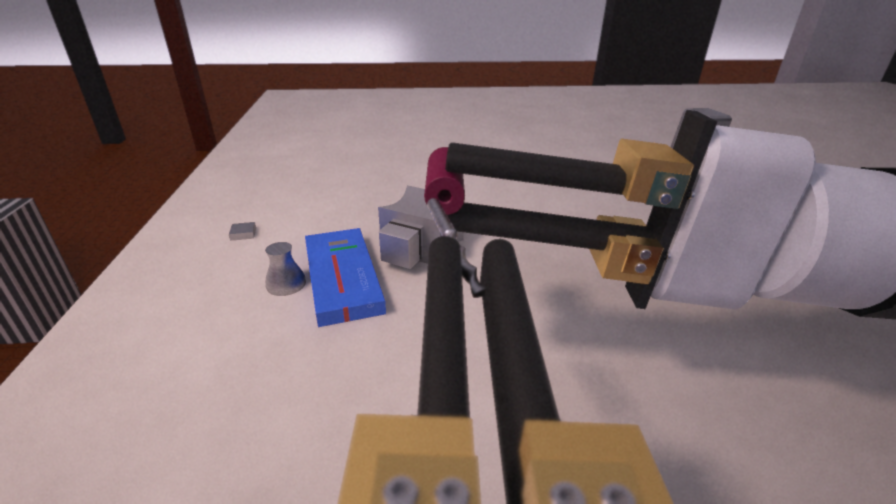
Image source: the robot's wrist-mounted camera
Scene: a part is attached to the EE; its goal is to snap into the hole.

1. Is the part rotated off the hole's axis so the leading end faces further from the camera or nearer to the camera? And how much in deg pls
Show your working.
Leading end at (433, 203)
50 mm back along its center line: (459, 253)
If it were straight, that would be at (429, 254)
The difference has a component of 0.1 px nearer to the camera
At about 2.29 px/mm, that's 0.1 / 2.29 = 0.0 mm
Its back end leans asin(0.0 / 50) = 0° that way
So: 0 deg

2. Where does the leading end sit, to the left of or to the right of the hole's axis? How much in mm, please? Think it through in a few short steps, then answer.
Leading end at (433, 203), hole at (444, 196)
Gap along the axis ≈ 11.3 mm
Pushed straight in, it lands at (433, 195)
Its miss has a component of 11.1 px to the left
Scale that way ≈ 2.01 px/mm
Offset = 11.1 / 2.01 = 5.5 mm
So: Left, 5.5 mm

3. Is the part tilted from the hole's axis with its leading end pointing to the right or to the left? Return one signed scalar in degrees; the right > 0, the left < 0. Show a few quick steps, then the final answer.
Leading end at (433, 203)
50 mm back along its center line: (459, 253)
If it were straight, that would be at (429, 254)
The difference has a component of 29.9 px to the right
At about 2.6 px/mm, that's 29.9 / 2.6 = 11.5 mm
Its back end leans asin(11.5 / 50) = 13° that way, so its leading end points to the left
So: -13
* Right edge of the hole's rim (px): (451, 196)
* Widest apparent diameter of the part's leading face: 10 px
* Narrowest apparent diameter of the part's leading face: 9 px
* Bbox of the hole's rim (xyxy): [438, 190, 451, 202]
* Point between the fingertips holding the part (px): (470, 263)
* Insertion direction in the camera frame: [0.00, -0.47, 0.88]
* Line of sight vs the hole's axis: 22 deg
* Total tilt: 13 deg
